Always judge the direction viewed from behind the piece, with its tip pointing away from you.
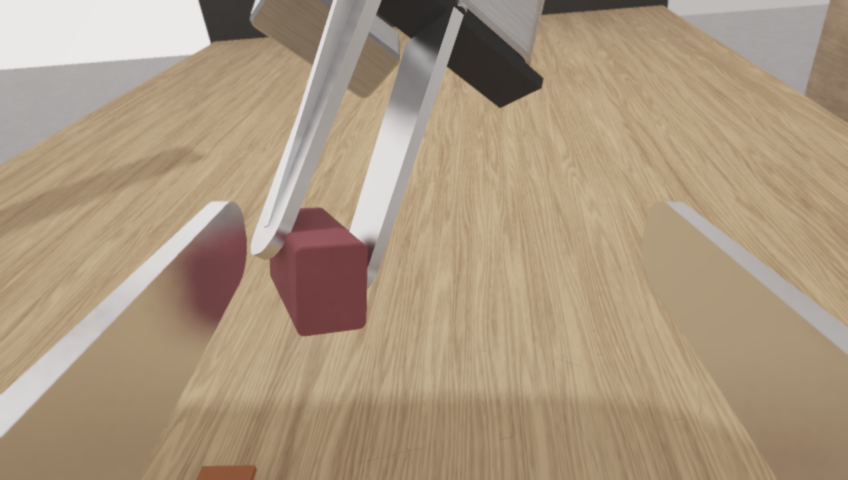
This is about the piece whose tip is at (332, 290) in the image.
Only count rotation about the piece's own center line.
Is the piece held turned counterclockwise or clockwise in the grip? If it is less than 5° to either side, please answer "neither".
clockwise
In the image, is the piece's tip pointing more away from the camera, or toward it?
toward
